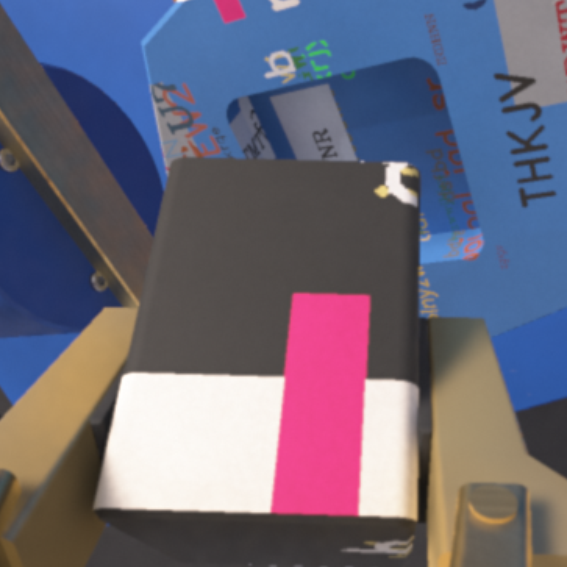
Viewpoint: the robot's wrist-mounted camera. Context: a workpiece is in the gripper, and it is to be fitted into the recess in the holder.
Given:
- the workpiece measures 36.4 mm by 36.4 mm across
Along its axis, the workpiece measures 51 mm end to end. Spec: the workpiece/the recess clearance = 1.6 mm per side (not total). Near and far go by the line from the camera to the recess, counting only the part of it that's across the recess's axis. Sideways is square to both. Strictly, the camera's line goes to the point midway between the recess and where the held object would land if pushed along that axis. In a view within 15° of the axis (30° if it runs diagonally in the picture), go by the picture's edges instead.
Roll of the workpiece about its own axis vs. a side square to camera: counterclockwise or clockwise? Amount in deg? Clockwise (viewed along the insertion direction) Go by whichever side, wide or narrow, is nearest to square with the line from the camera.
9° counterclockwise
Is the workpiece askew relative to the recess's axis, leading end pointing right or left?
Left
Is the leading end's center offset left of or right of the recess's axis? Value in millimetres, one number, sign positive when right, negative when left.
-4
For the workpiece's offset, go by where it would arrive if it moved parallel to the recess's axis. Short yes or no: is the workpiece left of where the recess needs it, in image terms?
Yes
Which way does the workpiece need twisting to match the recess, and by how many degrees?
Counterclockwise, 21°
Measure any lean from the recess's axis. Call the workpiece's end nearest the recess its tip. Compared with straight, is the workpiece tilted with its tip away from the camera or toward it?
It's tilted with its tip toward the camera.
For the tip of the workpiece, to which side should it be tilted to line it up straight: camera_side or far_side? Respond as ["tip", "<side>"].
["tip", "far_side"]
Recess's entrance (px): [358, 182]
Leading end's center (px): [307, 230]
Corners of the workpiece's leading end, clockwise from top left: [174, 156], [415, 162], [408, 286], [225, 281]
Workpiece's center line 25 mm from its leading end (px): [293, 368]
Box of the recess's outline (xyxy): [218, 51, 487, 276]
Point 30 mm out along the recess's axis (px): [307, 288]
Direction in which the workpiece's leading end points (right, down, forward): [0.03, -0.90, 0.44]
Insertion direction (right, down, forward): [0.23, -0.70, 0.68]
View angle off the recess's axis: 36°
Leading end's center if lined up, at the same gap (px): [332, 236]
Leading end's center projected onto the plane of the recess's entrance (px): [335, 176]
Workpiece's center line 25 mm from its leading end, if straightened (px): [252, 334]
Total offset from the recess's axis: 4 mm
